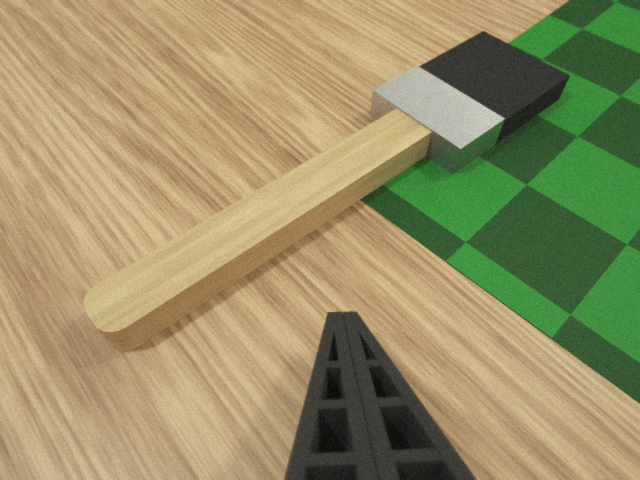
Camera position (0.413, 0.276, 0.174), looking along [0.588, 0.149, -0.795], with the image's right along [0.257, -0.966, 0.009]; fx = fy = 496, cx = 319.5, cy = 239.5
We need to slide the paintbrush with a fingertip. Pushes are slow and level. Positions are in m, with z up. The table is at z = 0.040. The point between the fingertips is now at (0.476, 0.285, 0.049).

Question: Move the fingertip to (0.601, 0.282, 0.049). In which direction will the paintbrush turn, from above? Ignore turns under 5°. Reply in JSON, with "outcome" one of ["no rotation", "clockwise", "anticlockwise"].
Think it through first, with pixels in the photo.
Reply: The push goes from (342, 332) to (416, 75).
In the photo, it goes mostly up.
The center of mass is at (396, 140). Projected to the push's height, it's at (397, 135).
The push's line passes through the center of mass.
Pushing up, through the center of mass, slides it with almost no turn.
Answer: {"outcome": "no rotation"}
